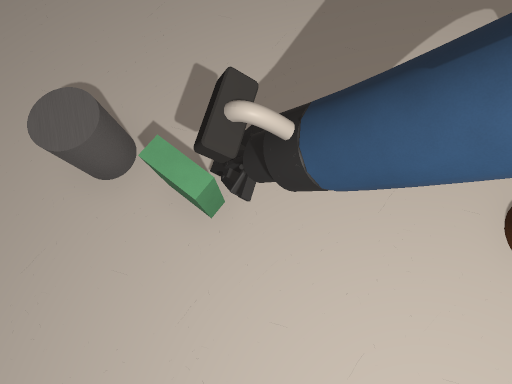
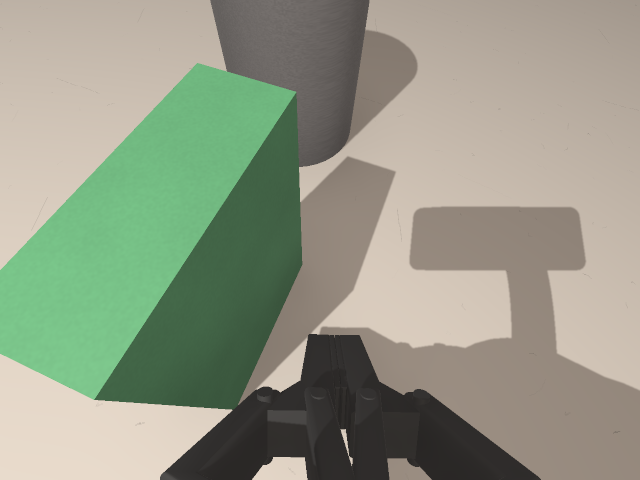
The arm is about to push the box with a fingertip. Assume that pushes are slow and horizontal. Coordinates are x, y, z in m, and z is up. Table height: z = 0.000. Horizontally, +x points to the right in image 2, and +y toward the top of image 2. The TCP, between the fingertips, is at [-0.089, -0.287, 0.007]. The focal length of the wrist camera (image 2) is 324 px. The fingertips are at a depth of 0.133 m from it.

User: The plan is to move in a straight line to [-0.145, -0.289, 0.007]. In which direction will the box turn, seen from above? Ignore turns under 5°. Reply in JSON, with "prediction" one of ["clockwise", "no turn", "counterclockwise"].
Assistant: {"prediction": "clockwise"}

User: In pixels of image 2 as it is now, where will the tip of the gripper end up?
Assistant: [194, 356]

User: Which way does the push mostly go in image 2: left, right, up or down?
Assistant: left

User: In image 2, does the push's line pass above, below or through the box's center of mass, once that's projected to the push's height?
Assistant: Below it
